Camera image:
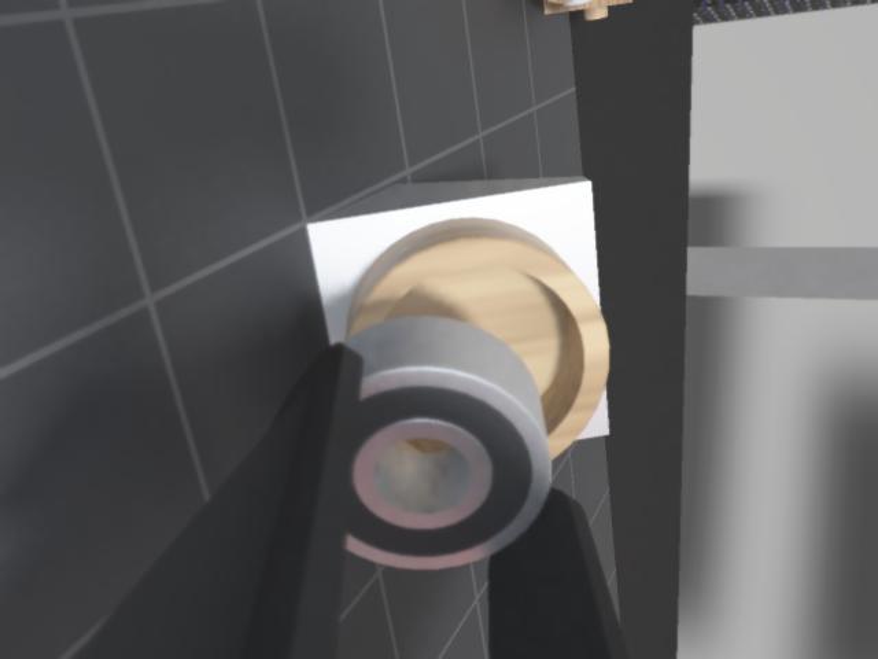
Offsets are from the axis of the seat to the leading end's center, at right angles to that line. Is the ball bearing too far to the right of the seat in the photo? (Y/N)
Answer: N

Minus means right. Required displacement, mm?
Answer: -10.9 mm

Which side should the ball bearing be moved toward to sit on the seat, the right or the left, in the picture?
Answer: right

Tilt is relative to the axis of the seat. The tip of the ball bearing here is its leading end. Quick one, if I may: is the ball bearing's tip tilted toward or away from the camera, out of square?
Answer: Toward

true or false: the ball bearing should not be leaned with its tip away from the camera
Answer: false

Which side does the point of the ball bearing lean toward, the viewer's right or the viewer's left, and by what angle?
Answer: The viewer's right, 7°

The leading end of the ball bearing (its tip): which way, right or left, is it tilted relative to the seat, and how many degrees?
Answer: Right, 7°
